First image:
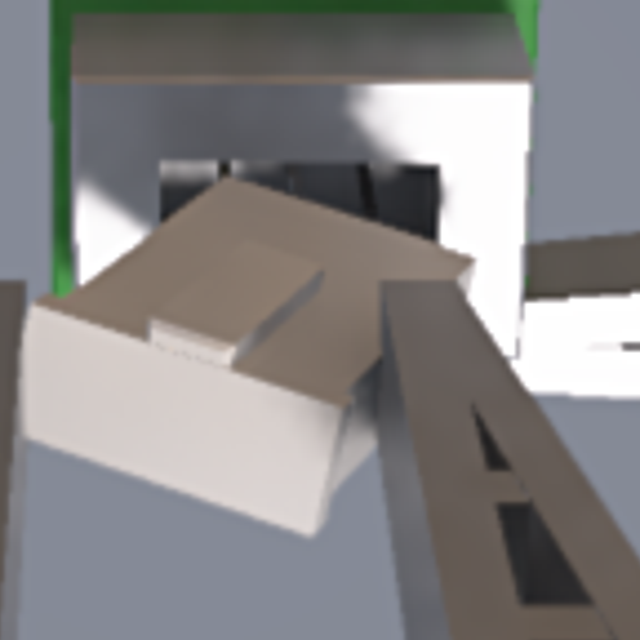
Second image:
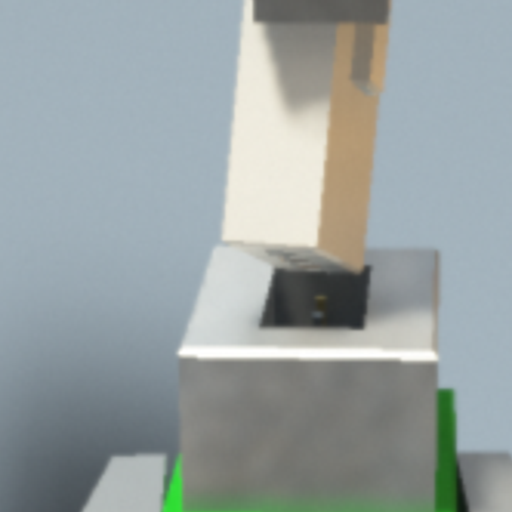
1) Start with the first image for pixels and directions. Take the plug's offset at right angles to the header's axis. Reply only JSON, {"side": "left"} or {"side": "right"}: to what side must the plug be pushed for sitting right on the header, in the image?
{"side": "left"}

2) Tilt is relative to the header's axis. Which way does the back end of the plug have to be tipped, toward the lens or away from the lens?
Away from the lens

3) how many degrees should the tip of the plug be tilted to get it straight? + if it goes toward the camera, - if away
+8°

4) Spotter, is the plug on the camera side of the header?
No

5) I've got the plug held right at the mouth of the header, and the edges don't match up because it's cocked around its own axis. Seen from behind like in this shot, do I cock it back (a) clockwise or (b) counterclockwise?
b

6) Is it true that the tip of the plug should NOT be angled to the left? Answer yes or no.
no

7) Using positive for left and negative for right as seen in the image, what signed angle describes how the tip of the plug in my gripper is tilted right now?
-21°

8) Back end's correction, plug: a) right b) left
a

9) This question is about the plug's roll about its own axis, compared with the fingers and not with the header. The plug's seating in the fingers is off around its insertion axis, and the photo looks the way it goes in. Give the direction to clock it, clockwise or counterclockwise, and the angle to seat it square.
counterclockwise, 12°

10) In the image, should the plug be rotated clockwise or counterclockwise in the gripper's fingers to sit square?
counterclockwise
